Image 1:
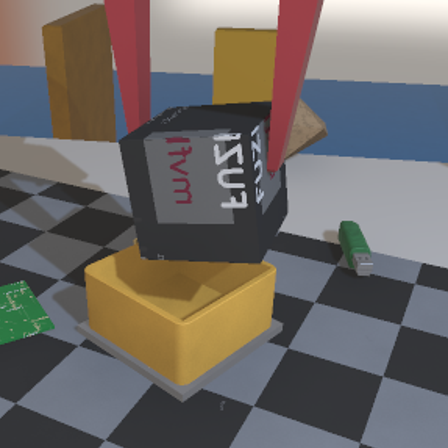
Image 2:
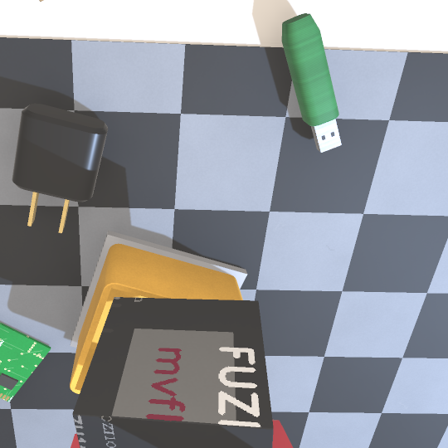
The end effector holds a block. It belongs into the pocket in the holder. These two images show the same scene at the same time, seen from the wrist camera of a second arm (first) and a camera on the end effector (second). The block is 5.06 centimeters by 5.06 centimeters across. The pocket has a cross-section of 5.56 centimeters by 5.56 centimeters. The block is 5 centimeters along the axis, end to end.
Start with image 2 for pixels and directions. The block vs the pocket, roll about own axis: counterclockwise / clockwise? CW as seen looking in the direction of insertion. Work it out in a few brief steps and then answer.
Across its leading end, its midline runs from (121, 350) to (256, 356)
Matched to the pocket, that would run from (124, 330) to (250, 376)
So it's rolled about 23° counterclockwise
So: counterclockwise
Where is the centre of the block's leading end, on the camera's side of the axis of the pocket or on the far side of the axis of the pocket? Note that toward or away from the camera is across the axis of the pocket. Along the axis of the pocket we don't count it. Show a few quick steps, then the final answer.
Image 2: leading end at (187, 353), pocket at (156, 357)
Image 1: leading end at (217, 235), pocket at (180, 268)
Let g be the gap along the axis, d the offset away from image 2's camera, and s the offset to the right in image 2
s ≈ 12.2 mm
In image 2 it looks -1.2 mm out along the axis: 0.7 g + 0.71 d - 0.03 s = -1.2
In image 1 it looks 14.2 mm out along the axis: 0.87 g - 0.47 d - 0.18 s = 14.2
Solving: g = 11.9 mm, d = -12.9 mm
So: camera's side
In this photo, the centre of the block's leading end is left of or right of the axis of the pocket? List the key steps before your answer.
Leading end at (187, 353), pocket at (156, 357)
Gap along the axis ≈ 11.9 mm
Pushed straight in, it lands at (184, 331)
Its miss has a component of 29.9 px right
Scale that way ≈ 2.46 px/mm
Offset = 29.9 / 2.46 = 12.2 mm
So: right
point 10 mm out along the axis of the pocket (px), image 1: (180, 247)
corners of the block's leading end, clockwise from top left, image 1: (184, 212), (288, 212), (260, 264), (141, 259)
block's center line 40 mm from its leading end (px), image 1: (206, 143)
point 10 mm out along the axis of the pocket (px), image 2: (157, 376)
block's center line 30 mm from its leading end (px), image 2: (180, 422)
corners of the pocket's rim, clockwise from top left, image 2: (111, 288), (245, 323), (195, 416), (74, 389)
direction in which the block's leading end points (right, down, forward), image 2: [0.14, -0.43, 0.89]
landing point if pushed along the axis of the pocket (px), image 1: (216, 259)
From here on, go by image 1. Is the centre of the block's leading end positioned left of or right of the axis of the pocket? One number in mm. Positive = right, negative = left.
15.6
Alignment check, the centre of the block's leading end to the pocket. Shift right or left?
left
